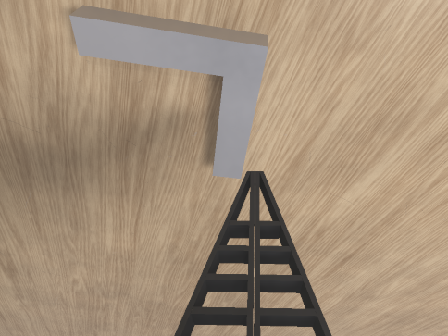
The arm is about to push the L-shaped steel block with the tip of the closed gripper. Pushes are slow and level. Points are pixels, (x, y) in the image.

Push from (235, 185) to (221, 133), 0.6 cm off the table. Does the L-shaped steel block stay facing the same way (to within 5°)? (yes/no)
yes
